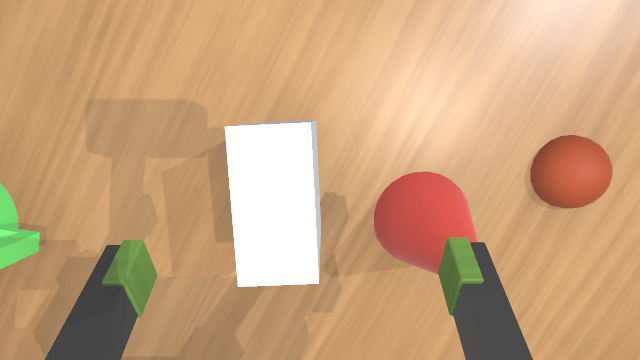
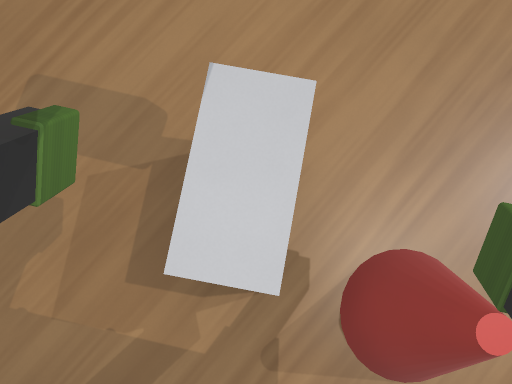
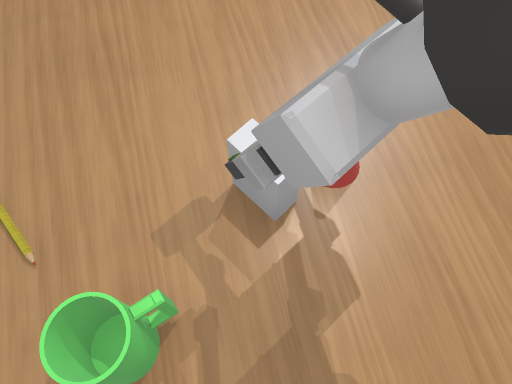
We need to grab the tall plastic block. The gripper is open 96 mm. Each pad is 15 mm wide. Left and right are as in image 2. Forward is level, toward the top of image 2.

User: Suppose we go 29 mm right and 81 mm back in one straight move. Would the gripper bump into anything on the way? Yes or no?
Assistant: No
